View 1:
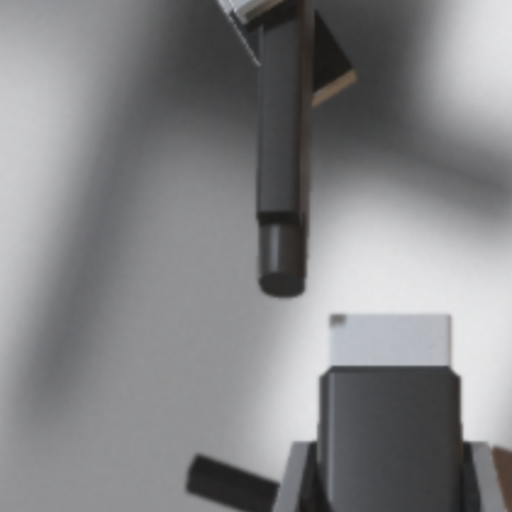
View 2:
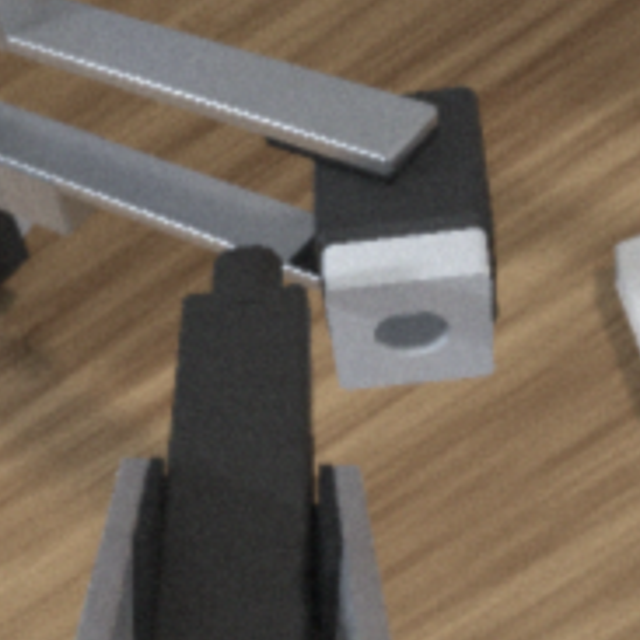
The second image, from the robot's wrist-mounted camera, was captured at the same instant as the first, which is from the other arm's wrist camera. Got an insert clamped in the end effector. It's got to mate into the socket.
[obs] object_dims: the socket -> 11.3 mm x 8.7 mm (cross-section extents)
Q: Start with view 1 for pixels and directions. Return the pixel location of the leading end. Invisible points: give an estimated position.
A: (281, 286)
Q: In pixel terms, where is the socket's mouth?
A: (390, 338)
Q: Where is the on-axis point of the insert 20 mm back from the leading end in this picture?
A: (284, 172)
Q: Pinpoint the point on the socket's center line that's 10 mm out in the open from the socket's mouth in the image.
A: (390, 287)
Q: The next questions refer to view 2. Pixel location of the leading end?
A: (248, 265)
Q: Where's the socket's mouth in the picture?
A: (411, 334)
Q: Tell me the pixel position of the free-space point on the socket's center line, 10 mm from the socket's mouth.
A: (414, 383)
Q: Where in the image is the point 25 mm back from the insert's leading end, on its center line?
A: (243, 395)
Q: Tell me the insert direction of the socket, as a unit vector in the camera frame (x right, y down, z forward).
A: [0.03, -0.80, 0.60]
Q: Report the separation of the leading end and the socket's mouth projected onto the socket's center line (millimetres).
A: 0.4
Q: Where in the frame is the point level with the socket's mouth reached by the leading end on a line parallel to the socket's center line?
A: (248, 263)
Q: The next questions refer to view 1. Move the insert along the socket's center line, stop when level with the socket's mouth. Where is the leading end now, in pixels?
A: (281, 288)
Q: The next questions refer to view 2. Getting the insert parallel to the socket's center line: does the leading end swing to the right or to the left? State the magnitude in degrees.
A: 0°
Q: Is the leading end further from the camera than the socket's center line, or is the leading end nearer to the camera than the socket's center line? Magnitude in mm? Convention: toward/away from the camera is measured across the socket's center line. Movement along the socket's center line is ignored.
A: 14.8 mm nearer
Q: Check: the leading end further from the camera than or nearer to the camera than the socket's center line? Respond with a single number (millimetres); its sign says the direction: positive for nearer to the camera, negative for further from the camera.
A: 14.8
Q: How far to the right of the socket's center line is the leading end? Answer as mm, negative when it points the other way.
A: -23.4
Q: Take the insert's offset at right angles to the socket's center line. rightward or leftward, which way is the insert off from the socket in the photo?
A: leftward
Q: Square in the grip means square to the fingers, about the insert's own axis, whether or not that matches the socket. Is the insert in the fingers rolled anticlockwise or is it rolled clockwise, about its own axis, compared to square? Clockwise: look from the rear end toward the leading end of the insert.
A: anticlockwise
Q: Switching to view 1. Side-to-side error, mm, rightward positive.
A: -18.4 mm
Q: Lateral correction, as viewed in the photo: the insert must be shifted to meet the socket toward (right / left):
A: Right
